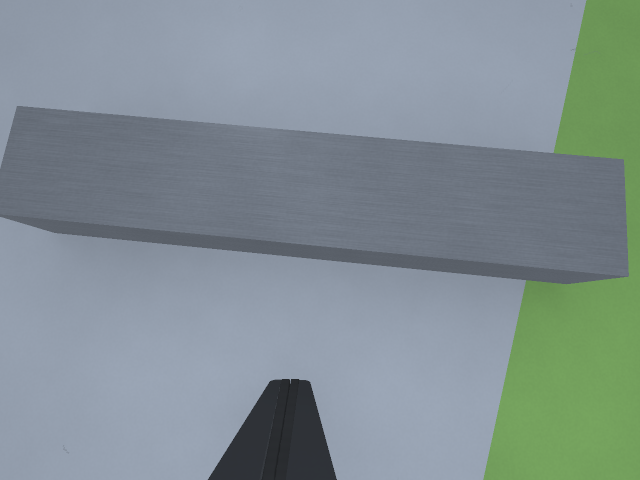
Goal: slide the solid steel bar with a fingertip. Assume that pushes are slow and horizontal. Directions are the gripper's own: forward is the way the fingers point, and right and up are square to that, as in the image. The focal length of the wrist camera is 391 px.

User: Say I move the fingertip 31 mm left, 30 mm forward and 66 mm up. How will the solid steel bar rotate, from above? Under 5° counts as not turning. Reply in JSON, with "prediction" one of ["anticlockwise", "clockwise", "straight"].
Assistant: {"prediction": "clockwise"}
